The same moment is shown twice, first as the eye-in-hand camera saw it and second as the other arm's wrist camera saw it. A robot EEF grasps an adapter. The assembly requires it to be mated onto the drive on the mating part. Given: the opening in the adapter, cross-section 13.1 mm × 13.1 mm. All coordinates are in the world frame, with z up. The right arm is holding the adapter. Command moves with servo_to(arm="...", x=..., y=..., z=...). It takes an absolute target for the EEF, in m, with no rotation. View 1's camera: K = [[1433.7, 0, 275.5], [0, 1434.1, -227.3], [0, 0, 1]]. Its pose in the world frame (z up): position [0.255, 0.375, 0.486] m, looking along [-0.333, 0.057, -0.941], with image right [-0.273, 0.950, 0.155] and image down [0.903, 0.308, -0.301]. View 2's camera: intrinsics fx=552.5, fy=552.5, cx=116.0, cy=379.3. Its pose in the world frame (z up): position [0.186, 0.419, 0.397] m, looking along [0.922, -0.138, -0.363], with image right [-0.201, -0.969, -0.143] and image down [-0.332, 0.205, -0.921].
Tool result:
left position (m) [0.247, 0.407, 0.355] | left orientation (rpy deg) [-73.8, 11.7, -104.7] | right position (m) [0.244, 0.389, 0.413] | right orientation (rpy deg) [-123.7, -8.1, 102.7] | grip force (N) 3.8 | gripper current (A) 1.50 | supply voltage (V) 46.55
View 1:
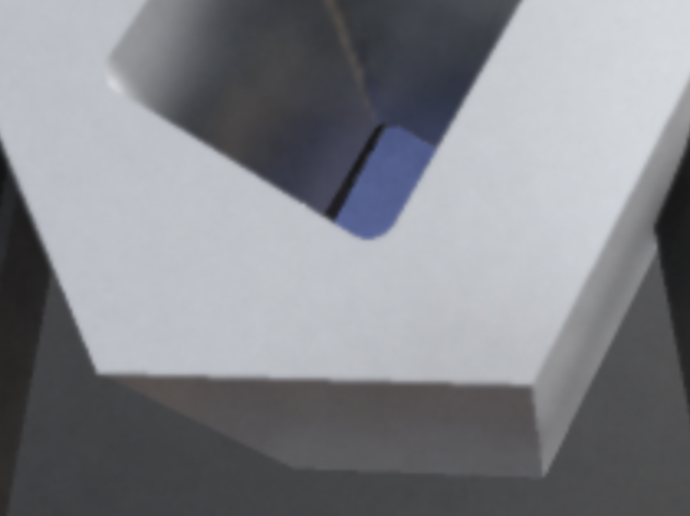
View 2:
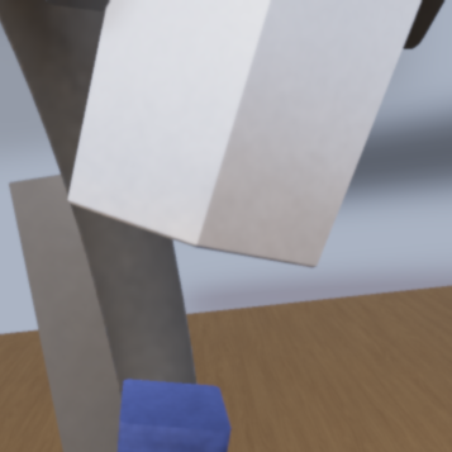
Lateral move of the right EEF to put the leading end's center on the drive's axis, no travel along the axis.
servo_to(arm="right", x=0.240, y=0.390, z=0.413)

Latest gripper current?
1.50 A

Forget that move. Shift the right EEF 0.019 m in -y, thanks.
servo_to(arm="right", x=0.244, y=0.370, z=0.413)
